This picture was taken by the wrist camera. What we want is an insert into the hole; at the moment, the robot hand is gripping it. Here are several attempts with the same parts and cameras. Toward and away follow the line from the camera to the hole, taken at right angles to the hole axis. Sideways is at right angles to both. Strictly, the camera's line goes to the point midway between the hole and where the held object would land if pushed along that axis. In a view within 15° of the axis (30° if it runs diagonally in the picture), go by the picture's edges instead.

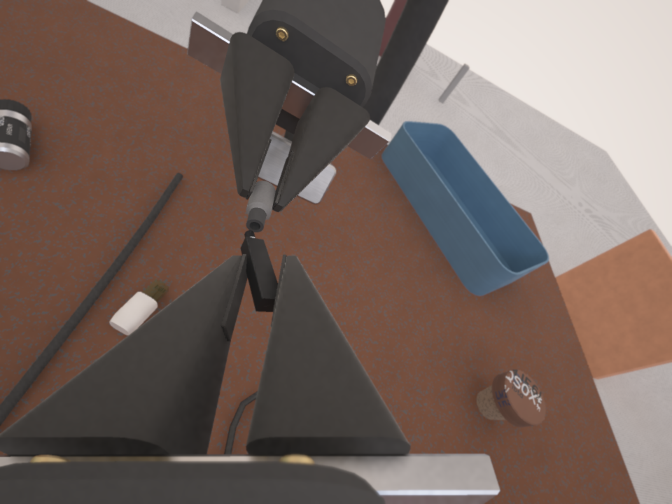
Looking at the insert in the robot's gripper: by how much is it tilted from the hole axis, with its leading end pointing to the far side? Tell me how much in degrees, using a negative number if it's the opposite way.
9

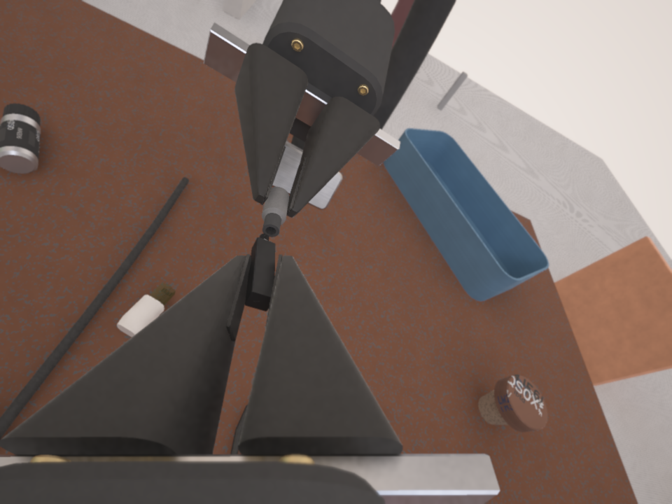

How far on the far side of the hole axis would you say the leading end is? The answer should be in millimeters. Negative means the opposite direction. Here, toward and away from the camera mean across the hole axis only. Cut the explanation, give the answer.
-0.5

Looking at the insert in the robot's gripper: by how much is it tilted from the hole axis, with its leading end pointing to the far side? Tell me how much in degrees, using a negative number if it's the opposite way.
11

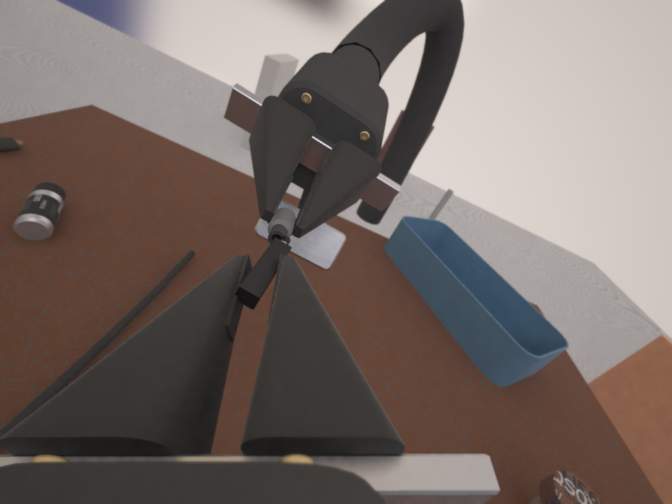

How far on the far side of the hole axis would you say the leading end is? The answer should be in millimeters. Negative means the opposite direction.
-1.4

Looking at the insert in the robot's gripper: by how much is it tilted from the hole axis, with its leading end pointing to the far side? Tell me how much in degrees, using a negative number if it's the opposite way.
-11

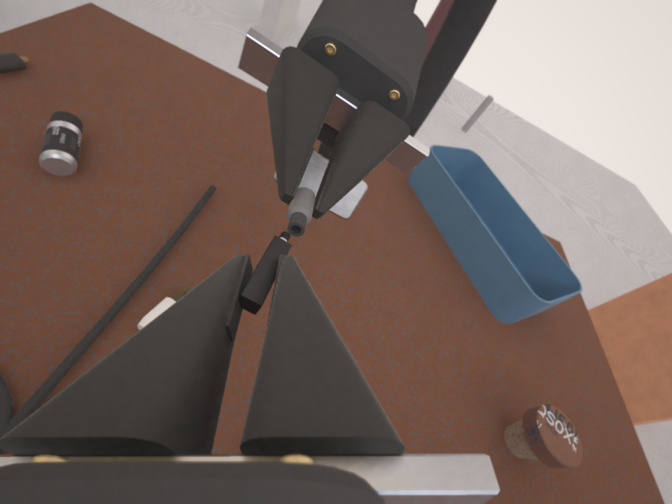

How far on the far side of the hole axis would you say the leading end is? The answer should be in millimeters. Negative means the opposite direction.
1.0

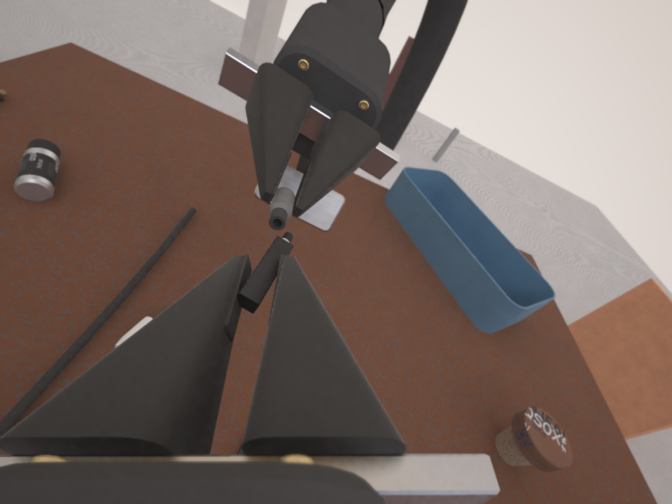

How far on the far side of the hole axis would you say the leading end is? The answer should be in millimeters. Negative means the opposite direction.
-1.9

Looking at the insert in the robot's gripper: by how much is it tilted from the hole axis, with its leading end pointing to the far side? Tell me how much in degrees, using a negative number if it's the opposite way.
-7

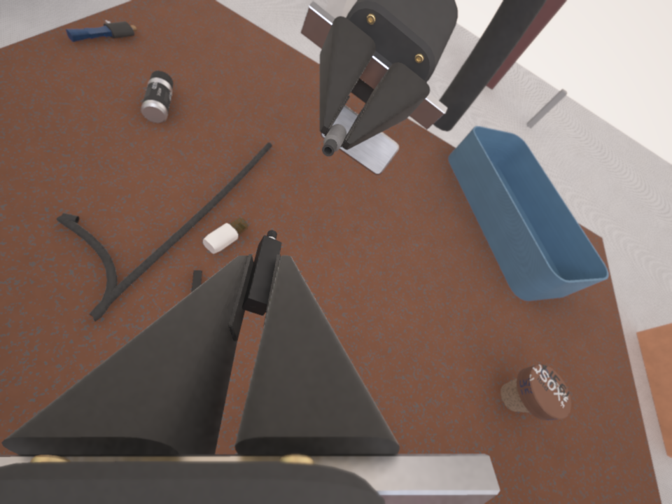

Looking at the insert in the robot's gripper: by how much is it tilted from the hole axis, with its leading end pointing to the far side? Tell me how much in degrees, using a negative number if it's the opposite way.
8

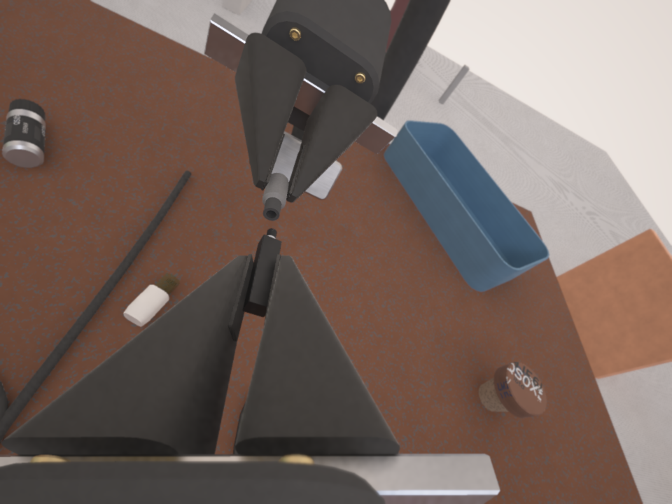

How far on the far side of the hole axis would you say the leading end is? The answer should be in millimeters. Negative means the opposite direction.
-2.6

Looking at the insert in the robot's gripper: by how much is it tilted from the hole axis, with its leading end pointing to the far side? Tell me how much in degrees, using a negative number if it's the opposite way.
0

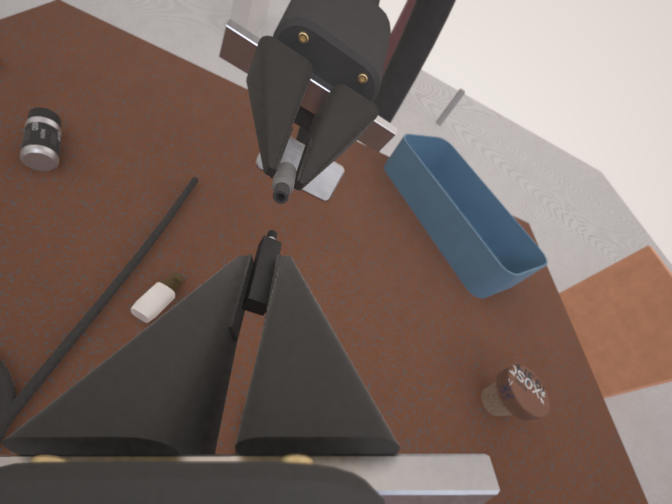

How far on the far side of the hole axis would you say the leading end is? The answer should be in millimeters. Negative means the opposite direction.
0.0

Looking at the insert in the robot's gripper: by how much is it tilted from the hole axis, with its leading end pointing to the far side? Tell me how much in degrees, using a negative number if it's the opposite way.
0
